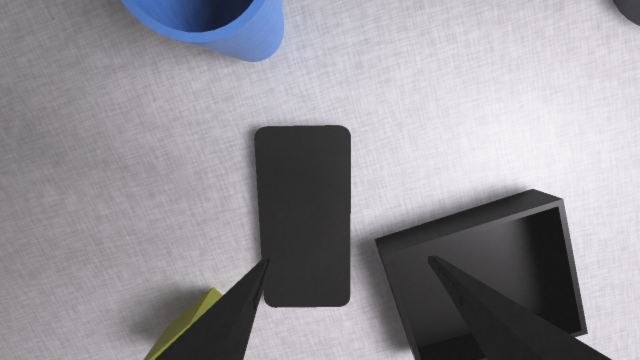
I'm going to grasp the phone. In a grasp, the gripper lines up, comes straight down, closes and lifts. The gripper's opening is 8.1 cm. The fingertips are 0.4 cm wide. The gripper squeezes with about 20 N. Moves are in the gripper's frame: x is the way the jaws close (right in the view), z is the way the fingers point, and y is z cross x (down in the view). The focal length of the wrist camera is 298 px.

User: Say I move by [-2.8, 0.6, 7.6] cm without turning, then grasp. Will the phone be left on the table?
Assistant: No.

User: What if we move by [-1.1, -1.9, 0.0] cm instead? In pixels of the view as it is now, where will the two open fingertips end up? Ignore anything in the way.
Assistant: [247, 227] and [407, 224]

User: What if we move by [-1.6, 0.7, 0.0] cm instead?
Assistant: [241, 274] and [396, 272]

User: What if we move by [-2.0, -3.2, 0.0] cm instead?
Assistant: [228, 202] and [391, 199]

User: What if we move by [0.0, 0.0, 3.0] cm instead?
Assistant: [279, 238] and [410, 236]

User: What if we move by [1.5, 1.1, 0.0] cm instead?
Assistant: [300, 280] and [454, 278]

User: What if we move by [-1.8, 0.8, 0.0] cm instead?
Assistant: [237, 276] and [392, 273]

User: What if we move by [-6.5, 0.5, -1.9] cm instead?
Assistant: [122, 293] and [299, 291]
